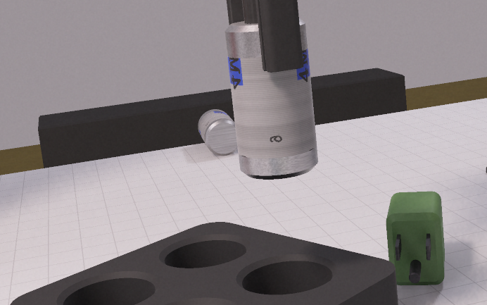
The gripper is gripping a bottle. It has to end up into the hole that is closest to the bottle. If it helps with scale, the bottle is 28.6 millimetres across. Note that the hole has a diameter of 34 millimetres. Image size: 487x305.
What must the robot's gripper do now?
It's lined up and straight, so guide it straight in.
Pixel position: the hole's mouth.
(286, 273)
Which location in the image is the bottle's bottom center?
(279, 169)
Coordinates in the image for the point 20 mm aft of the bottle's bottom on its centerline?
(274, 116)
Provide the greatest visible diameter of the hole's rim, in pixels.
91
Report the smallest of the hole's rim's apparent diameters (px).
35
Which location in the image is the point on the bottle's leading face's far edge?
(278, 161)
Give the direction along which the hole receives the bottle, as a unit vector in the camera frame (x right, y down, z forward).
[0.10, 0.98, 0.17]
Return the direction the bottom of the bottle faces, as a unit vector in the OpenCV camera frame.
[0.10, 0.98, 0.17]
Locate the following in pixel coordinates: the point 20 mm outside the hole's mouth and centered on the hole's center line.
(281, 222)
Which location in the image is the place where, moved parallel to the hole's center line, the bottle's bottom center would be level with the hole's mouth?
(290, 272)
